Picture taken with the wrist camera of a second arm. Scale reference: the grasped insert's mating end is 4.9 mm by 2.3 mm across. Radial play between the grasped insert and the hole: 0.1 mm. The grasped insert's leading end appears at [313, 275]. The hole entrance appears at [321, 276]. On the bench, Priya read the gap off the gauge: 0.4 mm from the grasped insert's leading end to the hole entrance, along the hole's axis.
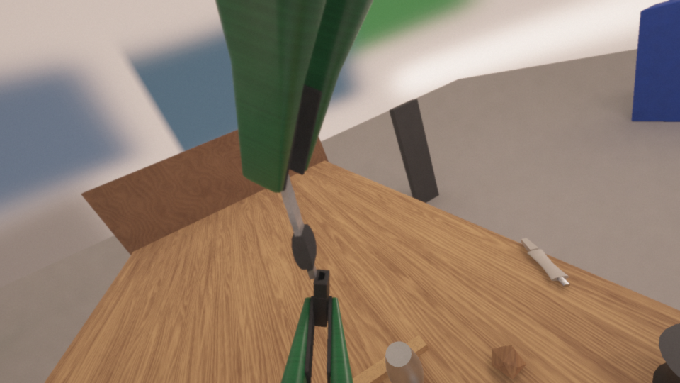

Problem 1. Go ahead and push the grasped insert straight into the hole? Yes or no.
No. Swing the grasped insert's rear end 12 degrees right, pivoting on its tip. Twist it 2 degrees clockwise, as seen from its rear end. Move the grasped insert 3.2 mm right. Then slide it straight in.
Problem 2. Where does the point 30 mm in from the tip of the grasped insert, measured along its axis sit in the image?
[293, 211]
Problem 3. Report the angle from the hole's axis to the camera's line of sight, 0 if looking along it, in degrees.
45 degrees
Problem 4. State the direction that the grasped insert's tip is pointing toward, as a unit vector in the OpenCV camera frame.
[0.19, 0.87, 0.45]
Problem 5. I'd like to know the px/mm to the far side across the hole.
1.9
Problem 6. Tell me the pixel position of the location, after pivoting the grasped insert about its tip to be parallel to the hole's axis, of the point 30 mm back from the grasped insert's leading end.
[312, 211]
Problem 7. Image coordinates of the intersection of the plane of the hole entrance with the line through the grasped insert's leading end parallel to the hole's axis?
[313, 275]
